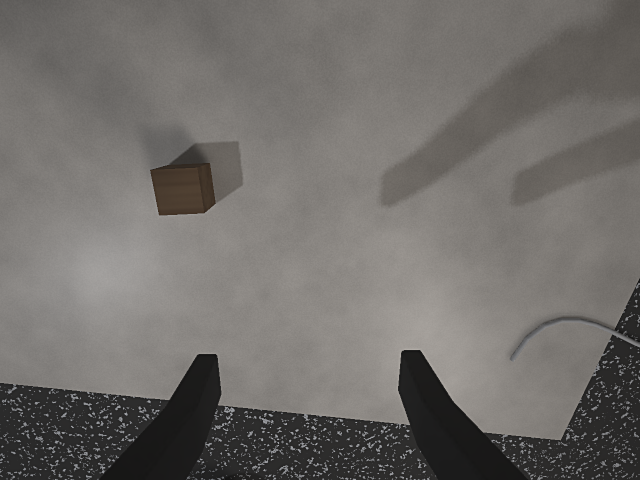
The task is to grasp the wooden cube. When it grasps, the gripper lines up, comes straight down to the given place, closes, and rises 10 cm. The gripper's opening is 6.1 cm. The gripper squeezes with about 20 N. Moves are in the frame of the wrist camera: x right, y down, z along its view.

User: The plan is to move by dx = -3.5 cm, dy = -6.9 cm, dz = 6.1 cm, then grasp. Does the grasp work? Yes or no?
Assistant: No

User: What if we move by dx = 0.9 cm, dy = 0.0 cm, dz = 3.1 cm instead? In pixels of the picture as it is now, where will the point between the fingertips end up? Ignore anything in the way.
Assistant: (332, 344)

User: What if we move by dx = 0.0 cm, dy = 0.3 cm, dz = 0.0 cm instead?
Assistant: (310, 382)

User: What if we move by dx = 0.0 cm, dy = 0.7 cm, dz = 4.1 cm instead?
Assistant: (312, 353)

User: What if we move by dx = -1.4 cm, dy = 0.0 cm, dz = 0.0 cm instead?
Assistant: (270, 373)

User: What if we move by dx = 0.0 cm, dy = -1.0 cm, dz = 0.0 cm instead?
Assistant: (310, 342)

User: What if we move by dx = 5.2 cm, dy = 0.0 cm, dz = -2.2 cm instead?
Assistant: (494, 403)

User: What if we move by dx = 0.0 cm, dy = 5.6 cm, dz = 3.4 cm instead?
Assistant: (312, 471)

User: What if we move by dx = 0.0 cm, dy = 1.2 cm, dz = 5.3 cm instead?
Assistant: (313, 355)
